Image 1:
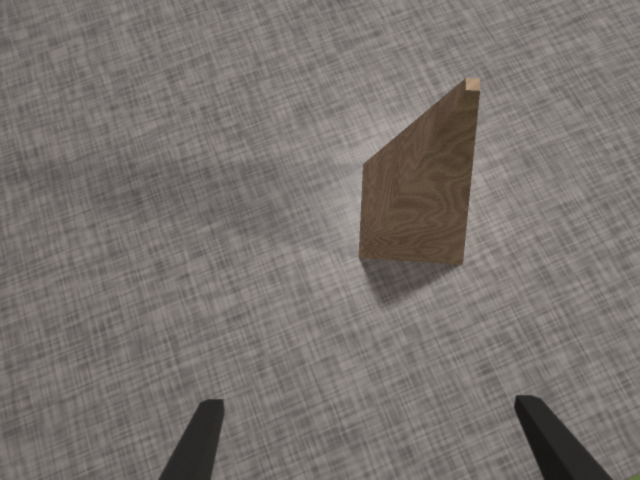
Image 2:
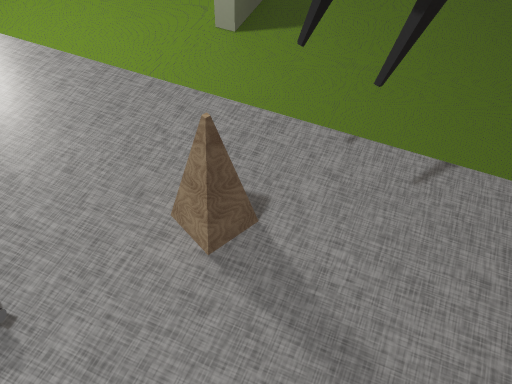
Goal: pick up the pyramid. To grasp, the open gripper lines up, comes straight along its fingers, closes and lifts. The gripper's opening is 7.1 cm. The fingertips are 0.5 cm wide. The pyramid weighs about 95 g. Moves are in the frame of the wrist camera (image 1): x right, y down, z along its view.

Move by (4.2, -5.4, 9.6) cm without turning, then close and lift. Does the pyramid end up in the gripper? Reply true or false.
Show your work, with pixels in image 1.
Open fingertips: (362, 208) and (522, 206)
Their height above the table: 6.5 cm
Way in: clear.
Between the pads: nothing. They close 0.5 cm short of it.
Answer: false

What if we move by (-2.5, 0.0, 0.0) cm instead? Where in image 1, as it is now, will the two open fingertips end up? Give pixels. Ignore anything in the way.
(121, 404) and (411, 401)
